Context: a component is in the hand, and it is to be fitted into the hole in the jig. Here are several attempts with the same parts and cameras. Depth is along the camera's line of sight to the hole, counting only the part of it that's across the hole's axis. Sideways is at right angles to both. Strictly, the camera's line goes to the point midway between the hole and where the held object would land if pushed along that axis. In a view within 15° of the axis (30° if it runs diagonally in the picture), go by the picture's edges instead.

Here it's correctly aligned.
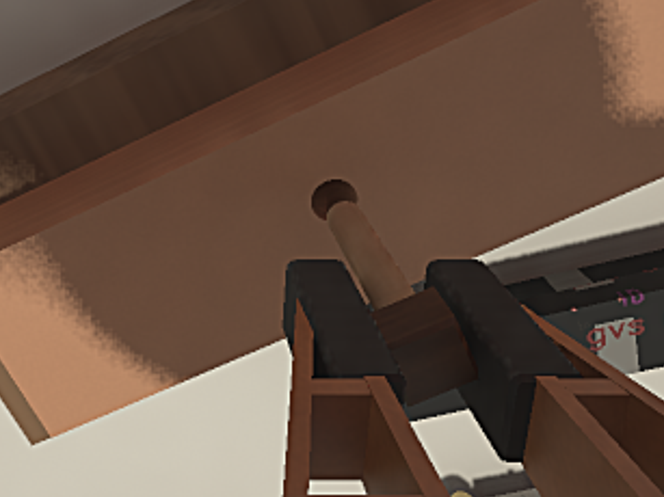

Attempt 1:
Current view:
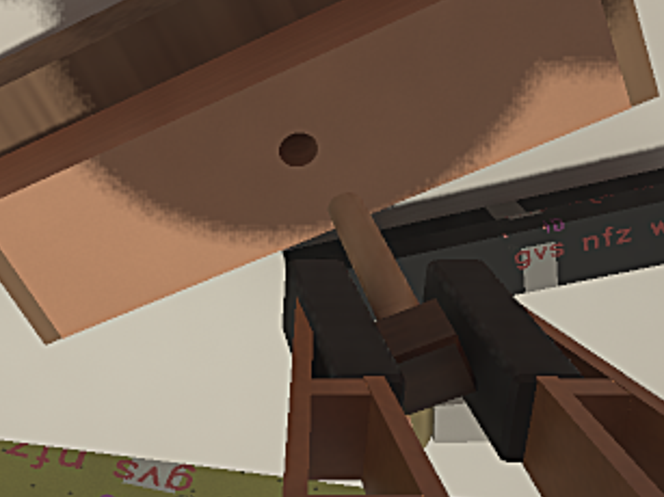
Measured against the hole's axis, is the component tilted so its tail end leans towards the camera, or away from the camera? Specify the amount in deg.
0°
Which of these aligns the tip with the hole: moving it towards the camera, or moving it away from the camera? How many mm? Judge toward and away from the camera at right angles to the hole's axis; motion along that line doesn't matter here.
4.9 mm away
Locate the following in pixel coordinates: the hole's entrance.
[298, 149]
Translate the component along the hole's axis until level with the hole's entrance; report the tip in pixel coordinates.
[302, 121]

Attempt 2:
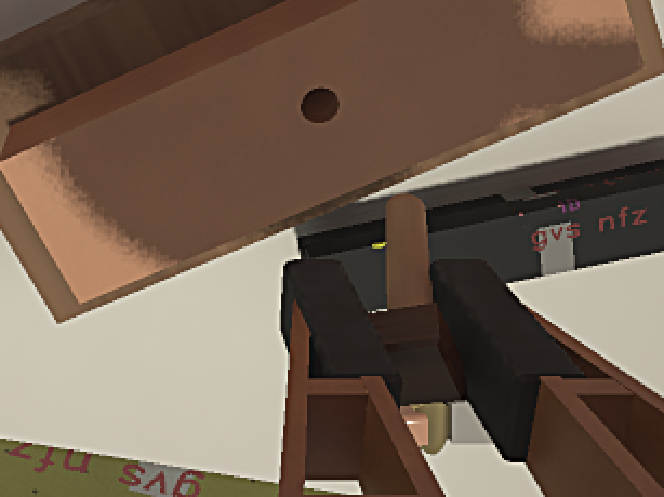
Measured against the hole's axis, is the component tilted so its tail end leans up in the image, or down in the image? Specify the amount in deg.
6° down
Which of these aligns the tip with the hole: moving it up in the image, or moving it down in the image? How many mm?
2.7 mm up
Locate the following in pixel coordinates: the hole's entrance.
[319, 105]
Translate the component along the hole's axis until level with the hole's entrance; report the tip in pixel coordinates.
[340, 119]

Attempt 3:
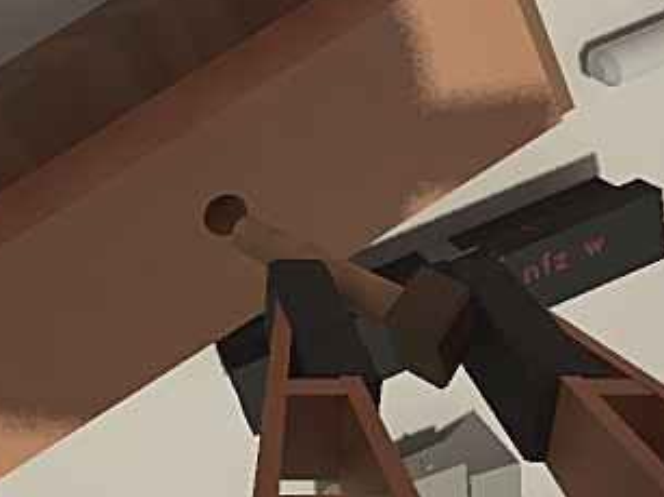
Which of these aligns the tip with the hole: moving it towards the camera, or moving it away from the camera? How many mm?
2.2 mm away
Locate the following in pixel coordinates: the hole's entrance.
[225, 215]
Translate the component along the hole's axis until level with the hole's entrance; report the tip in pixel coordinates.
[222, 202]

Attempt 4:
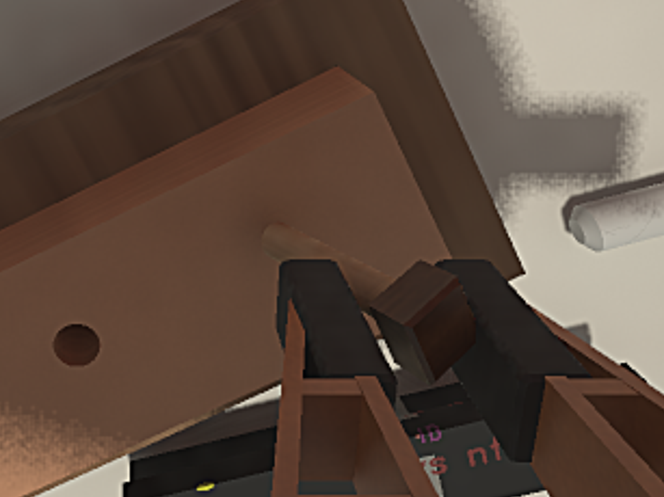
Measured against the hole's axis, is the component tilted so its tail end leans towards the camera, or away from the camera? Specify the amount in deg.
3° towards
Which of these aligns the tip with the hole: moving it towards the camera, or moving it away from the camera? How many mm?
13.2 mm away
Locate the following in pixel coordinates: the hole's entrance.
[76, 345]
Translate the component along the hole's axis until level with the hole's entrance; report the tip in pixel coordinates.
[274, 234]
